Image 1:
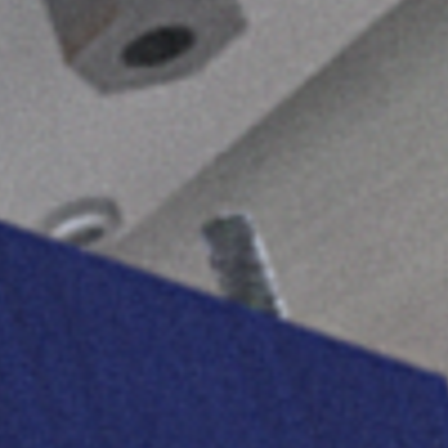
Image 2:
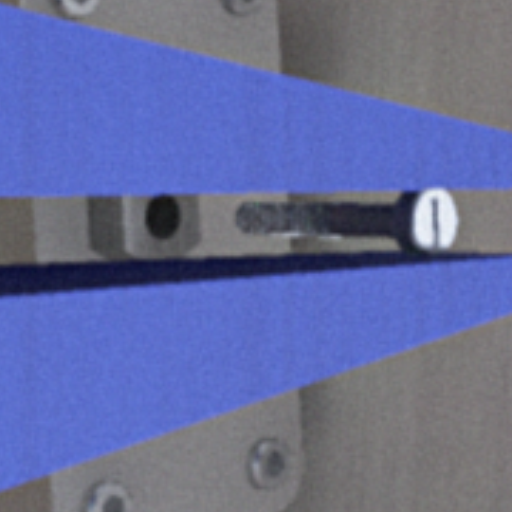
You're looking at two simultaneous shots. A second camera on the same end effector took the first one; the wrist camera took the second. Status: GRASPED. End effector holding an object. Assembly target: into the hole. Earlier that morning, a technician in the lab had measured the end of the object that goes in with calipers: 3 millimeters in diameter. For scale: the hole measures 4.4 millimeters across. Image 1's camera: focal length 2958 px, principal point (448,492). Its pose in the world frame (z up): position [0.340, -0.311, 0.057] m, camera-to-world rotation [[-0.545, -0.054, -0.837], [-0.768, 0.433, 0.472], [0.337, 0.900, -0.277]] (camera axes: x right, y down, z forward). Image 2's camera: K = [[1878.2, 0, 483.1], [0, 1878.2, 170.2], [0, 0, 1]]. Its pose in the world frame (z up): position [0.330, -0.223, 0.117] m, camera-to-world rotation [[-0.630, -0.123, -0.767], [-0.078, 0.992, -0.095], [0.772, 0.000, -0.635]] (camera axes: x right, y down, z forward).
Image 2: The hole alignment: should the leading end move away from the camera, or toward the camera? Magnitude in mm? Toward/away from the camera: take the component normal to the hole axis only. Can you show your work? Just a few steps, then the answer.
Image 2: leading end at (246,217), hole at (162,216)
Image 1: leading end at (224,223), hole at (158,46)
Let g be the gap along the axis, d the offset away from image 2's camera, and s the offset downward in image 2
s ≈ -0.1 mm
In image 2 it looks 7.3 mm out along the axis: 0.65 g + 0.76 d = 7.3
In image 1 it looks 9.9 mm out along the axis: 0.9 g + 0.35 d + 0.26 s = 9.9
Solving: g = 10.9 mm, d = 0.3 mm
Answer: toward, 0.3 mm
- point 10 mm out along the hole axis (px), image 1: (216,206)
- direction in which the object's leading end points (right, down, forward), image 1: [-0.34, -0.90, 0.28]
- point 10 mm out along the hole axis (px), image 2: (237,218)
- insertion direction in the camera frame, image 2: [-0.77, 0.00, 0.64]
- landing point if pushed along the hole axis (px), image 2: (163,216)
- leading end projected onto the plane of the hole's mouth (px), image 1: (160,46)
